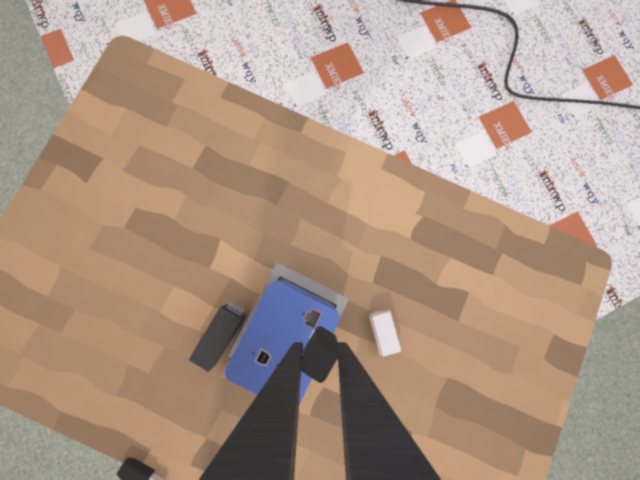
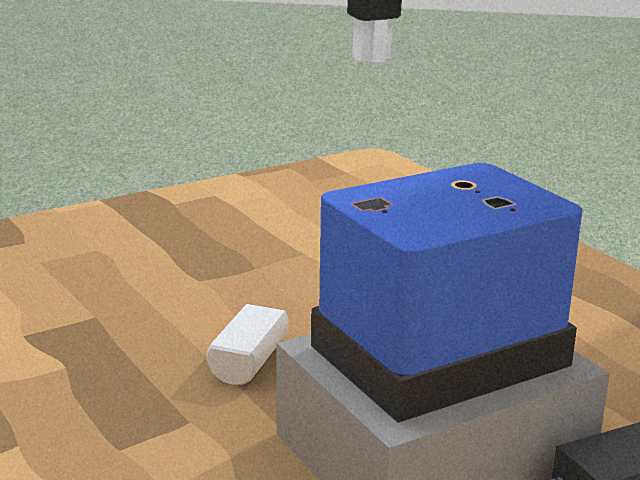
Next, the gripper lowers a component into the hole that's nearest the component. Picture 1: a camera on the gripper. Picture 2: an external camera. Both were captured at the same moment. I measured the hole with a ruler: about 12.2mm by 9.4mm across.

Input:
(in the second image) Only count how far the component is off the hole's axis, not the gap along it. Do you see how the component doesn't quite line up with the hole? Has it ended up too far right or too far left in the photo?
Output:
It's ended up too far left.
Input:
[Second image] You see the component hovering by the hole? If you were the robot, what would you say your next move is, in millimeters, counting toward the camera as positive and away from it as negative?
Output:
+3.2 mm
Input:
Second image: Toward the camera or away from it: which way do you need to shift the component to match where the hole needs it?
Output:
Toward
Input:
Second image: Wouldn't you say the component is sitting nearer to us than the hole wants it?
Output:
No
